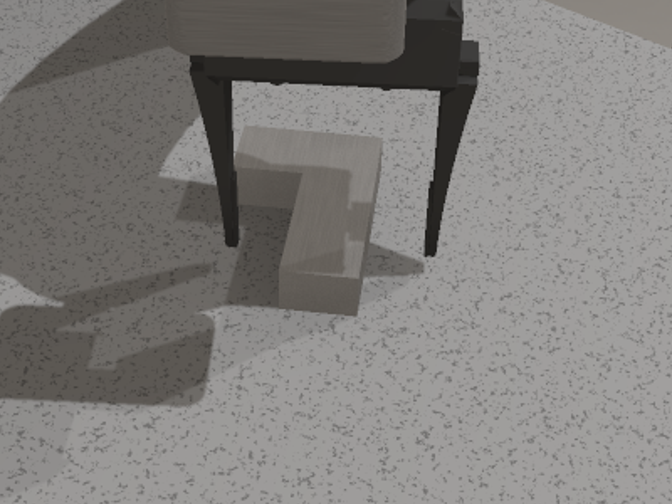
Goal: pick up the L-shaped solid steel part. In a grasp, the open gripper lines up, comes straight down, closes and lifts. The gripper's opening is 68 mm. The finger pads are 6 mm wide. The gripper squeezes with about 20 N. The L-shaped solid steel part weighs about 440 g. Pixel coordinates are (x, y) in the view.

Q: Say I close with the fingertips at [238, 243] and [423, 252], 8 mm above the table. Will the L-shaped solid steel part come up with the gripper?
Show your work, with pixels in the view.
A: Way in: clear.
The fingers overlap it by 10 mm from their tips.
Width at the pads: 27 mm
Once gripped, the pads press on it head-on.
Weight: about 440 g
Center of mass: [318, 205], 24 mm horizontally from the middle of where it's gripped
The pads can hold that.
Answer: Yes.
